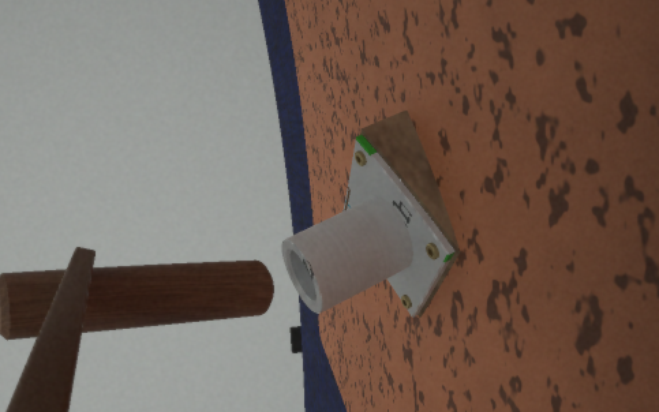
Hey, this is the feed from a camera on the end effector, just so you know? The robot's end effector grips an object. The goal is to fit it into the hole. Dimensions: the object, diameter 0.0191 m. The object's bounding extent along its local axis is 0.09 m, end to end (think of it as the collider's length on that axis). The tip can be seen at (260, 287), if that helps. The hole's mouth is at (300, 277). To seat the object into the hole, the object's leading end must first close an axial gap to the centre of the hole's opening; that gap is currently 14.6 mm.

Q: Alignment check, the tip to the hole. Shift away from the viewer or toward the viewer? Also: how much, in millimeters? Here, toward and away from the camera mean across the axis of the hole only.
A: 1 mm toward
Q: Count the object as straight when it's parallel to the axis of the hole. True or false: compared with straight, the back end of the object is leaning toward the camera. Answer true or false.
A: true
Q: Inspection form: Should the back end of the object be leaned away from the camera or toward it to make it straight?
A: The back end should be leaned 26° away from the camera.
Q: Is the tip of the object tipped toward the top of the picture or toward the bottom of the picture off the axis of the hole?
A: Down
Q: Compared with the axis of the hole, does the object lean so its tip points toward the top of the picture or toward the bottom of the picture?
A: Down
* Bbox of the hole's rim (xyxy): [287, 251, 314, 302]
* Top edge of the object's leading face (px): (256, 266)
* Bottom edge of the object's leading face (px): (265, 308)
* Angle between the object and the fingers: 65°
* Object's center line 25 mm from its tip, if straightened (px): (196, 318)
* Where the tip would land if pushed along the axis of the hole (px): (297, 270)
